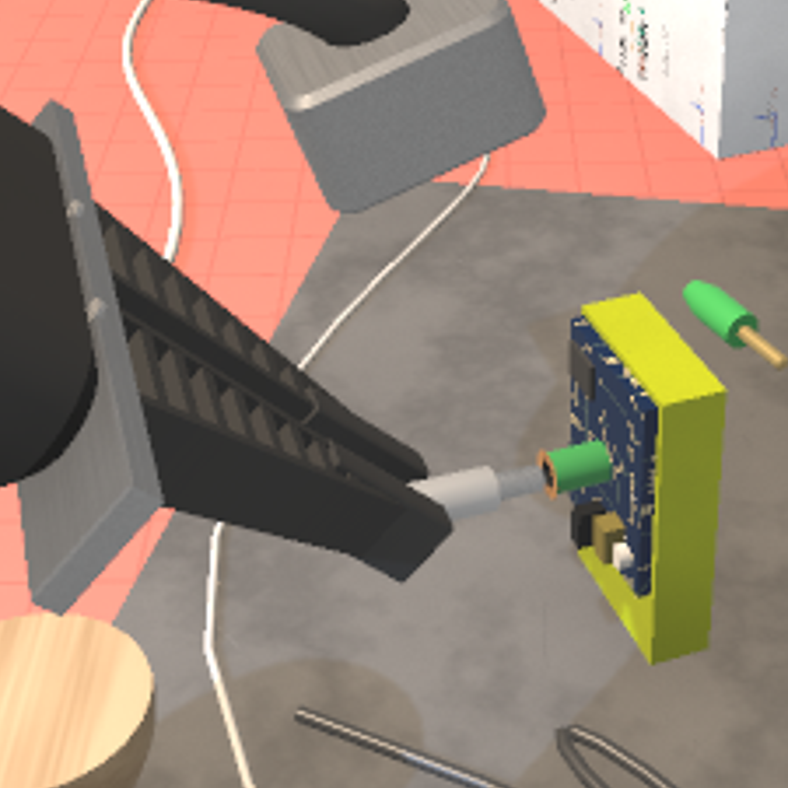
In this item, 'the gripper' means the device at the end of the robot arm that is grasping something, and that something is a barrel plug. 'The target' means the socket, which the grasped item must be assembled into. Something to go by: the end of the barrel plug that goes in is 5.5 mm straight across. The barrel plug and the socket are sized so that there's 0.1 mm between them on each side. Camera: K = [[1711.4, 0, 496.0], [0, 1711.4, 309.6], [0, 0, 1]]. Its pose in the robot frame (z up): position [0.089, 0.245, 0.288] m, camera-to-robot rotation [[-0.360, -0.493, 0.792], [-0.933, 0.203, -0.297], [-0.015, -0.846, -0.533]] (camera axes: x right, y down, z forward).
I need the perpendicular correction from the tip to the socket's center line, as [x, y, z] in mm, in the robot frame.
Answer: [0.5, 0.0, -0.2]

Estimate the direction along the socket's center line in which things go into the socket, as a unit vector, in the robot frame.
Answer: [0.00, -1.00, 0.00]

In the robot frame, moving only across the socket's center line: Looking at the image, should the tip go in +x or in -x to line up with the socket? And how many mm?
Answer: 1 mm +x

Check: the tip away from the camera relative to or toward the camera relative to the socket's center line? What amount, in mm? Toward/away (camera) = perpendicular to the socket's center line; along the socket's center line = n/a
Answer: Hard to tell from this view: somewhere between 6 mm toward and 4 mm away. A closer look or another angle would help.
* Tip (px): (542, 476)
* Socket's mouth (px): (547, 474)
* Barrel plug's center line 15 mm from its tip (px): (472, 492)
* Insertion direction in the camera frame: [0.93, -0.20, 0.30]
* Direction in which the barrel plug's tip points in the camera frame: [0.93, -0.17, 0.34]
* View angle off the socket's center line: 72.3°
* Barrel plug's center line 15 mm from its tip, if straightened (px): (471, 494)
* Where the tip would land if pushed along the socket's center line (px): (548, 475)
